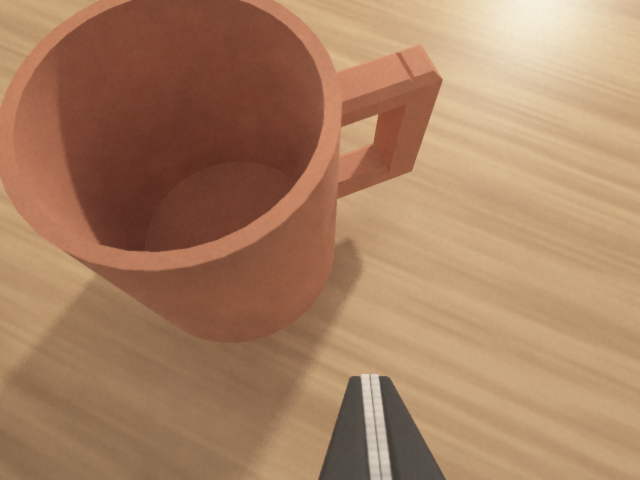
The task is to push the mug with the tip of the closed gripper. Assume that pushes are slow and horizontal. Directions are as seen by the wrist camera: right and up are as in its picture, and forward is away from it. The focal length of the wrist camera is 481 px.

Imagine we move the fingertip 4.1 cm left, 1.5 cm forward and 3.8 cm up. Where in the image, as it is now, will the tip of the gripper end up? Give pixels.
[206, 226]

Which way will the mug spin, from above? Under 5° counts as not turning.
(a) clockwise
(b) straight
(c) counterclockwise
a

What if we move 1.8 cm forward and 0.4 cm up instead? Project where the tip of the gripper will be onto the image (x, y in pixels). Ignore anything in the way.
[361, 353]

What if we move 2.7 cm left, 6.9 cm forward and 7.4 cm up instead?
[278, 133]

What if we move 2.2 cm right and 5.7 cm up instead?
[462, 142]

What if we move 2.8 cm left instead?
[245, 389]
